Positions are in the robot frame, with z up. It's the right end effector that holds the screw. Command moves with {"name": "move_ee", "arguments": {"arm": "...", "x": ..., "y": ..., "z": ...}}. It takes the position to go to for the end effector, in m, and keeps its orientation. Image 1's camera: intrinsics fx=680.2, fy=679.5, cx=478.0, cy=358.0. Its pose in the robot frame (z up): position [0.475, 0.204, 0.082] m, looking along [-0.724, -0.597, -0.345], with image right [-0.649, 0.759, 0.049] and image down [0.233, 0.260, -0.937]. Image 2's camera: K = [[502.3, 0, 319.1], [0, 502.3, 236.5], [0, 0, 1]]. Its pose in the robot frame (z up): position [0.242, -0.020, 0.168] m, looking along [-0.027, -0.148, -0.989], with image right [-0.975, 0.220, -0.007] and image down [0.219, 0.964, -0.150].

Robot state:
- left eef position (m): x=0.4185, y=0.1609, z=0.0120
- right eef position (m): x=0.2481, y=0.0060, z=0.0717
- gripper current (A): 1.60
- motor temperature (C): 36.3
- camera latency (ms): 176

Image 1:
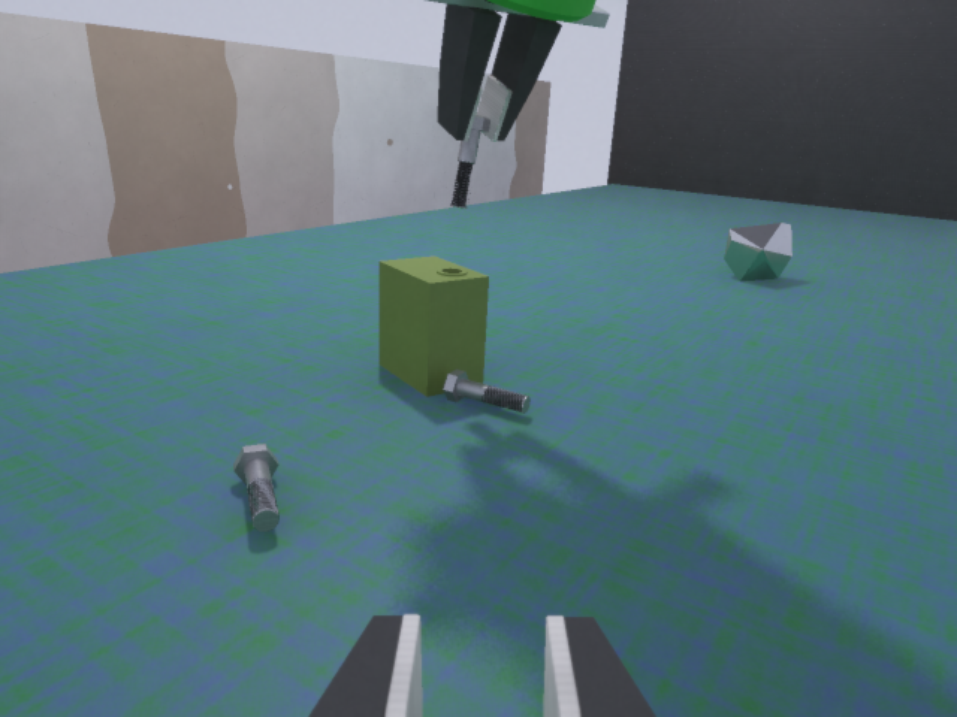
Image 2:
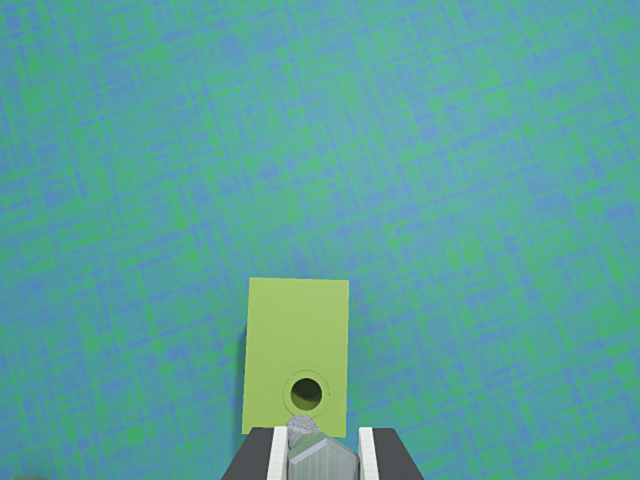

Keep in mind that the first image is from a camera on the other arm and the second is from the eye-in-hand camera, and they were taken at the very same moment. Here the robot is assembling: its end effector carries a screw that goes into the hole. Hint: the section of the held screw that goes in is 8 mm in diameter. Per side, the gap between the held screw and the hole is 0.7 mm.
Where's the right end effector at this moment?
x=0.2481, y=0.0060, z=0.0717
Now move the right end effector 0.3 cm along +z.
{"name": "move_ee", "arguments": {"arm": "right", "x": 0.2481, "y": 0.0060, "z": 0.0747}}
